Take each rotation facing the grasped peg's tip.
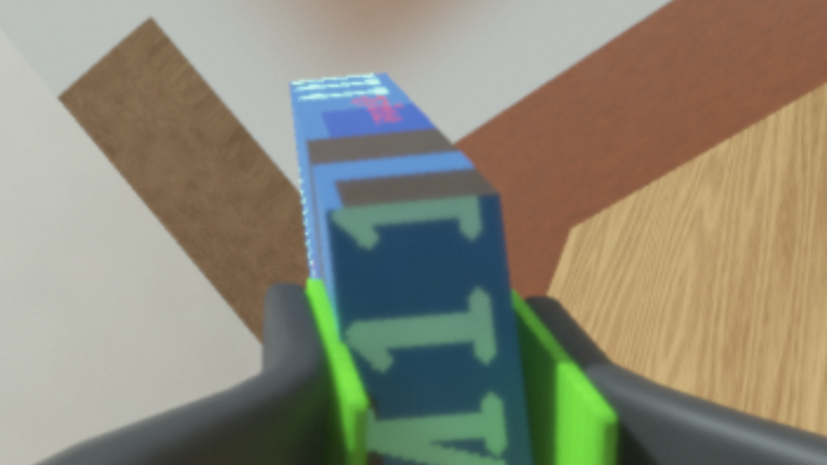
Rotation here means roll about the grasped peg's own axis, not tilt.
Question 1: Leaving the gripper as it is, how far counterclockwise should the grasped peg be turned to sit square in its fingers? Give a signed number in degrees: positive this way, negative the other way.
9
